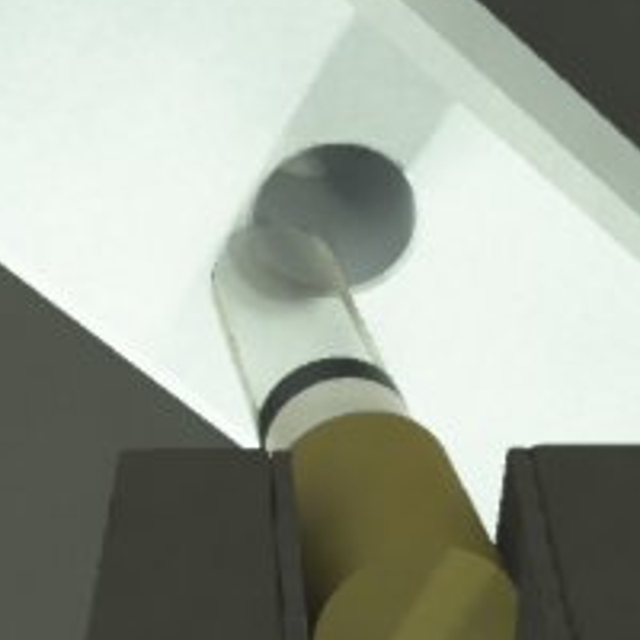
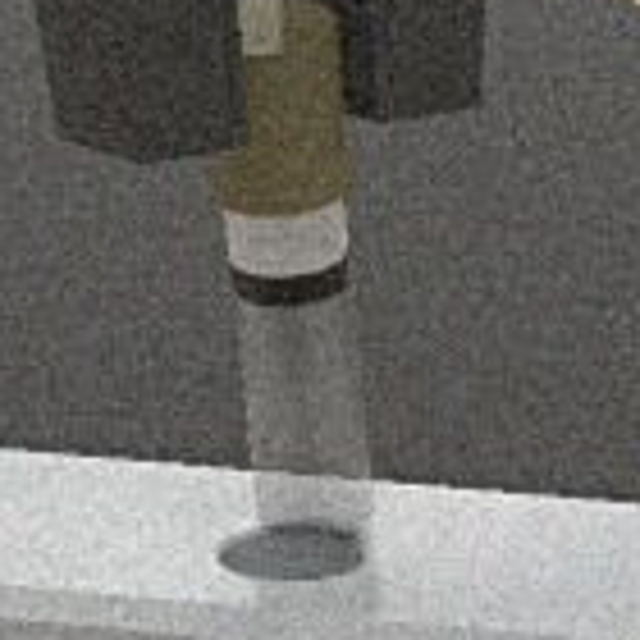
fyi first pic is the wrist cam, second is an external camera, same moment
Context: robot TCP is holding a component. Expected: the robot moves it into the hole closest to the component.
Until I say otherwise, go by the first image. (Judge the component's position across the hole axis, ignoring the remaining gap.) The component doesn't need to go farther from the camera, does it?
No, it doesn't.
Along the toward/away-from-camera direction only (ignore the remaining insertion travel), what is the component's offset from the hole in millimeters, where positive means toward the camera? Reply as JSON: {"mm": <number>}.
{"mm": -3.3}
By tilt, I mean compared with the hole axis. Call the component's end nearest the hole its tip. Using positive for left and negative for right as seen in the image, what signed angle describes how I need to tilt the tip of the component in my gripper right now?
-8°
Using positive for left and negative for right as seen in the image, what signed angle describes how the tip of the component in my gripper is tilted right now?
8°
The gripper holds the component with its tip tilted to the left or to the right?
The tip is tilted to the left.
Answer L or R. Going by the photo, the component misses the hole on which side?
L
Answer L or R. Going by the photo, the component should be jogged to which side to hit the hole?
R
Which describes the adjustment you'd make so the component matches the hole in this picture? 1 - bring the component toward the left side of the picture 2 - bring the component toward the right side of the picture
2
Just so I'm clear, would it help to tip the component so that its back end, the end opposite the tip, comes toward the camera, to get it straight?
No
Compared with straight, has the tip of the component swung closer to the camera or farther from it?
farther
